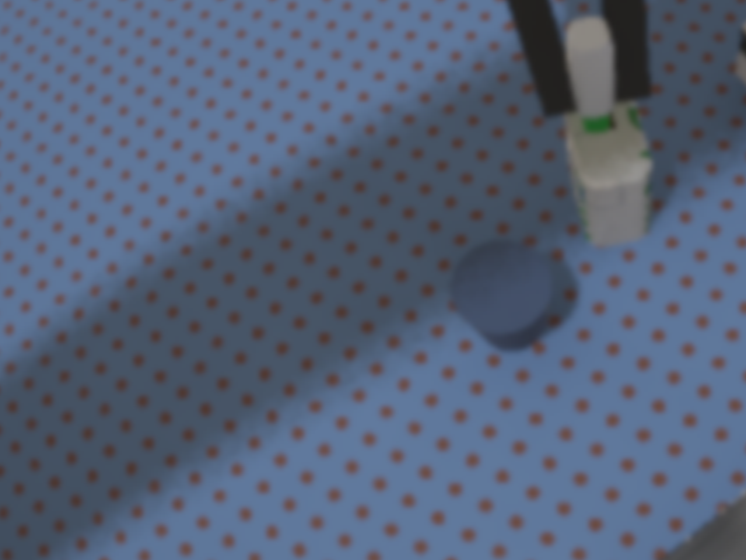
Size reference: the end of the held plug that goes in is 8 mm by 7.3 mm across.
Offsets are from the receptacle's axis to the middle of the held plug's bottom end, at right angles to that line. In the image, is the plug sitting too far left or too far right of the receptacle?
Left
